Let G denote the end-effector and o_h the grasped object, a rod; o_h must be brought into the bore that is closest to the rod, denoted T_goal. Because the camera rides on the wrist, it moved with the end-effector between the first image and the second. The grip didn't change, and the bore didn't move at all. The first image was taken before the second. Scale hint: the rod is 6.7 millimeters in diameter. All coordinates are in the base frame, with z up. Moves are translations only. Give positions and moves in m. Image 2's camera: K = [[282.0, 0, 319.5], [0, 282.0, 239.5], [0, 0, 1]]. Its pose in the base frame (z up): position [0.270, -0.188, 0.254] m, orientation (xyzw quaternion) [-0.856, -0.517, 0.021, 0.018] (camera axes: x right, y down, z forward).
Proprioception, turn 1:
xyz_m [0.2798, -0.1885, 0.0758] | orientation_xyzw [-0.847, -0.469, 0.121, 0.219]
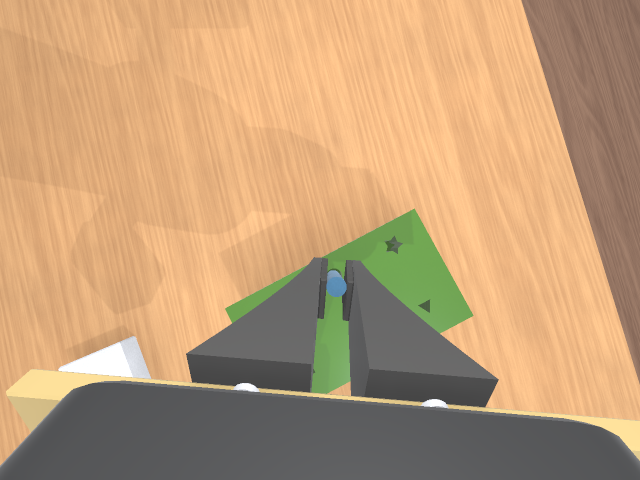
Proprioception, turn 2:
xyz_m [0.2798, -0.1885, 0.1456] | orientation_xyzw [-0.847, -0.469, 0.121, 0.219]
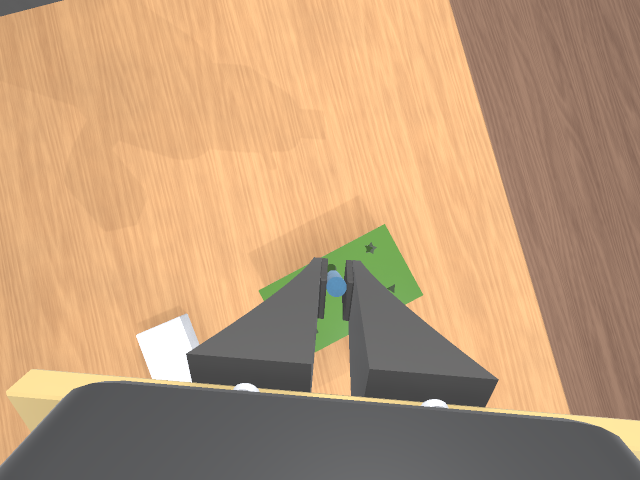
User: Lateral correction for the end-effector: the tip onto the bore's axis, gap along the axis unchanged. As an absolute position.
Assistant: [0.2802, -0.1879, 0.1456]
